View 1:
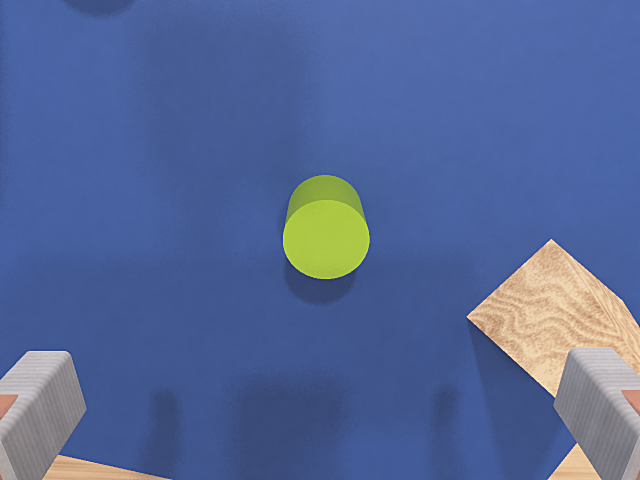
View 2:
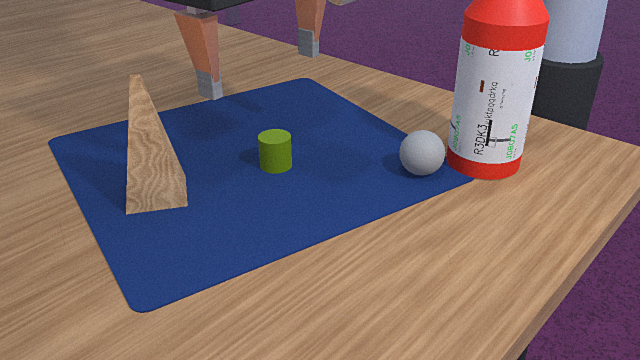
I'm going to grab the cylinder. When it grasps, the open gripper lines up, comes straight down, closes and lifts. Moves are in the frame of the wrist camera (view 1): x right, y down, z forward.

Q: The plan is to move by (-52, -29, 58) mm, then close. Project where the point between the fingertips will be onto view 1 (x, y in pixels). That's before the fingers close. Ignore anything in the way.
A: (170, 242)

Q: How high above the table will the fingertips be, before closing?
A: 15 mm

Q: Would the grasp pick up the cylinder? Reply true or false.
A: false
